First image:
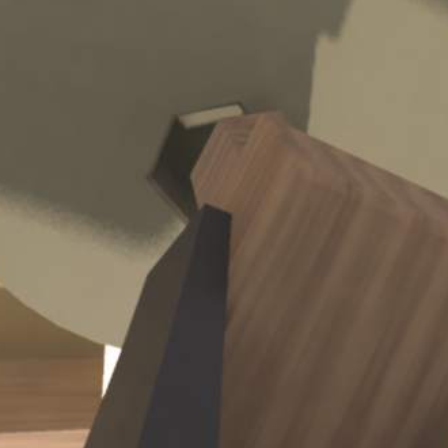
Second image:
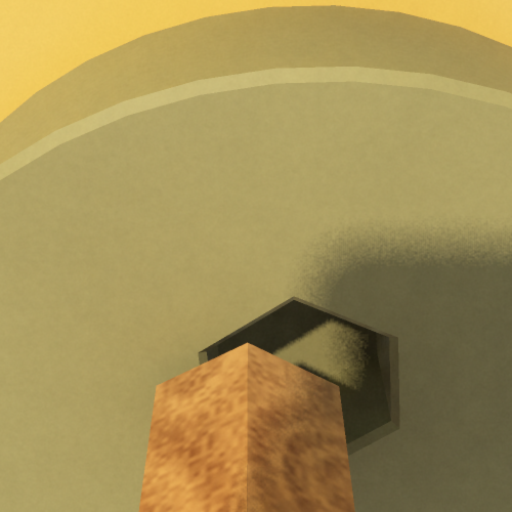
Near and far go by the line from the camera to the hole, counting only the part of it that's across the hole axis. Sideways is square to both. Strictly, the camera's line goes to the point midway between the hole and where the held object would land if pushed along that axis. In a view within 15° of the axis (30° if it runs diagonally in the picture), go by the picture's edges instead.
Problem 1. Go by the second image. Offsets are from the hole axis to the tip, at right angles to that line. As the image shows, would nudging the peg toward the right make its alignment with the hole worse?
No
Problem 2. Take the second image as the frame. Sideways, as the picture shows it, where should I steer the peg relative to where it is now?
Further right
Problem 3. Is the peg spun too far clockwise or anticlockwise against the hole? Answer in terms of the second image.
clockwise
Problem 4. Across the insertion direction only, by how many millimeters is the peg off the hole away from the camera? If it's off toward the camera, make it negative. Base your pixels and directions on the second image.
+3 mm
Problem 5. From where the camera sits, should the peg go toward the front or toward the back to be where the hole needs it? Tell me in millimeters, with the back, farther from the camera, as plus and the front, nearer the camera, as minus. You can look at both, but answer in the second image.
-3 mm
